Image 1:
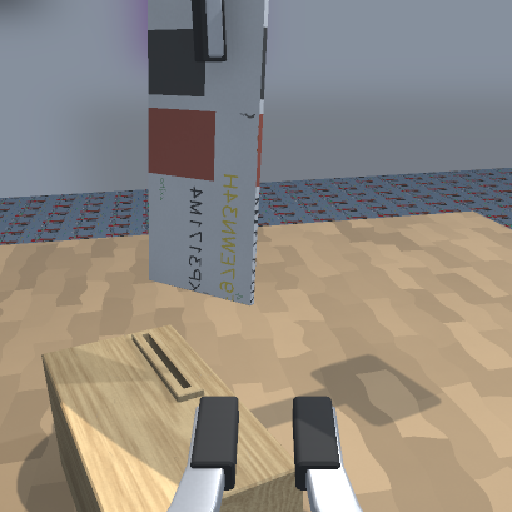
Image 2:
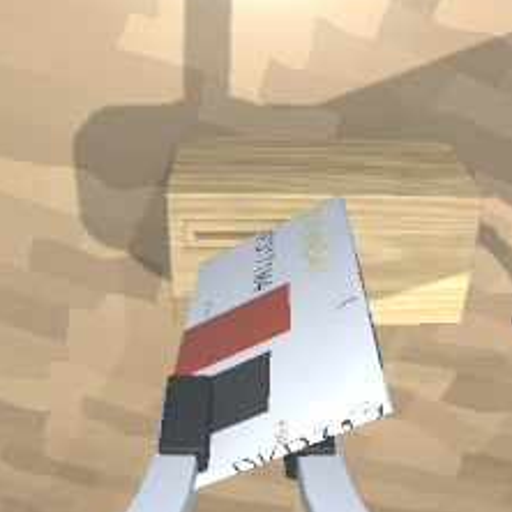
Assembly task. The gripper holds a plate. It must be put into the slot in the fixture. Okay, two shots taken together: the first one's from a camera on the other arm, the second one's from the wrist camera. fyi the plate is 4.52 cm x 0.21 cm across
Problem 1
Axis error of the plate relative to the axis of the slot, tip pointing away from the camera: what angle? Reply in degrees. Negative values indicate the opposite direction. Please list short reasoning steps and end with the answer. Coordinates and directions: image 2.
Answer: If it were straight, the plate would be seen about 29° from end-on
It's seen about 23° from end-on
Its back end leans 29 - 23 = 6° closer to the camera, so its tip points farther from the camera
Final answer: 6
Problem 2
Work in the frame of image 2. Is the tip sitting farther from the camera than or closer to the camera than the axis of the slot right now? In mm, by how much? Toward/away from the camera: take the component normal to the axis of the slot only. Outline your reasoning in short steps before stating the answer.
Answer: Image 2: tip at (270, 231), slot at (265, 235)
Image 1: tip at (198, 291), slot at (164, 358)
Let g be the gap along the axis, d the offset away from image 2's camera, and s the offset to the right in image 2
s ≈ 1.7 mm
In image 2 it looks -1.3 mm out along the axis: 0.49 g + 0.87 d - 0.01 s = -1.3
In image 1 it looks 21.8 mm out along the axis: 0.88 g - 0.16 d - 0.44 s = 21.8
Solving: g = 23.0 mm, d = -14.4 mm
Final answer: closer, 14.4 mm
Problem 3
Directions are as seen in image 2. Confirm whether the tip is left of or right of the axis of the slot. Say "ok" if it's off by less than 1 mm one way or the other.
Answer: right
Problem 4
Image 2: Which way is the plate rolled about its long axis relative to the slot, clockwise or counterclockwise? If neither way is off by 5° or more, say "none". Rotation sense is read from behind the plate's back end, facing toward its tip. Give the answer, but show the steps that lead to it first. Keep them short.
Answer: Across its tip, its midline runs from (202, 264) to (342, 196)
Matched to the slot, that would run from (191, 229) to (349, 233)
So it's rolled about 29° counterclockwise
Final answer: counterclockwise
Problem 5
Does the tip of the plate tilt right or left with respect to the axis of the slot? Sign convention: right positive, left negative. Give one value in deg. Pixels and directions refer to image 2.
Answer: 2
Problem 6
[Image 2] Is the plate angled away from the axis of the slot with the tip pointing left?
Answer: no
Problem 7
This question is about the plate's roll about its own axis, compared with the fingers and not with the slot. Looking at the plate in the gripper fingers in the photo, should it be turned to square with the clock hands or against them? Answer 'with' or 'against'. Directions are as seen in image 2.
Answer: with
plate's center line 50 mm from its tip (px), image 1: (201, 145)
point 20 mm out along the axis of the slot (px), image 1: (159, 307)
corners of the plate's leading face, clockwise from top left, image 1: (148, 280), (152, 278), (253, 304), (250, 306)
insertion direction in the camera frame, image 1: [0.02, 0.93, 0.37]
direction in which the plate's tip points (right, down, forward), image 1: [-0.05, 0.96, 0.29]
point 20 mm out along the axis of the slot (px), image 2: (266, 268)
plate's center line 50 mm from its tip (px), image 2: (267, 318)
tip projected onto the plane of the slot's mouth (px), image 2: (268, 195)
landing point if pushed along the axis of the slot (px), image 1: (202, 349)
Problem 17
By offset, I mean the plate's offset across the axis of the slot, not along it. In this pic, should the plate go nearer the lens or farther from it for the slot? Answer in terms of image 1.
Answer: Nearer
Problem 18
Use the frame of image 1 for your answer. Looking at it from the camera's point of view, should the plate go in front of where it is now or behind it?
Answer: front
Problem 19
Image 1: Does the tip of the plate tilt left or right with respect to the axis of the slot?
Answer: left
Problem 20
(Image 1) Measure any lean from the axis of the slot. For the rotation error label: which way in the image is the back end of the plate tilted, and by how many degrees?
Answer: Right, 5°
